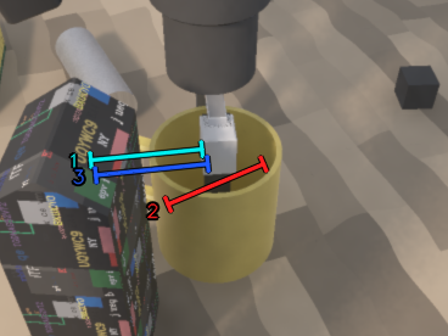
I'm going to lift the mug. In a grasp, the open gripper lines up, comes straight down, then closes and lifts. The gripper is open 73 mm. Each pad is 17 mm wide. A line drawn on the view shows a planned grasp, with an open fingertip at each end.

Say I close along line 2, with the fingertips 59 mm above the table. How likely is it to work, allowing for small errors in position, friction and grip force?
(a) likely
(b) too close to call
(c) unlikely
c
